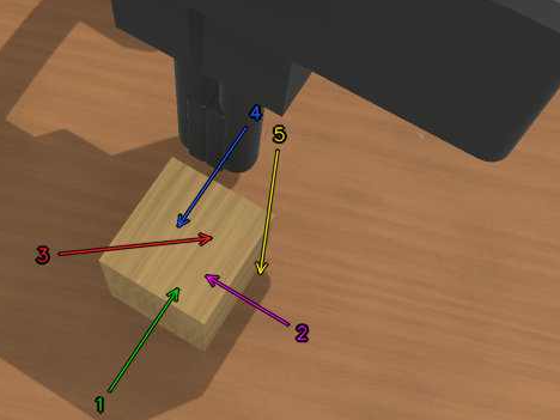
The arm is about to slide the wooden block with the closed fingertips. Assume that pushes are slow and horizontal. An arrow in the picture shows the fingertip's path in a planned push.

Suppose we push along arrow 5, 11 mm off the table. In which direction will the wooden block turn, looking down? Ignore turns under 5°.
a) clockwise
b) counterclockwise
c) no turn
a
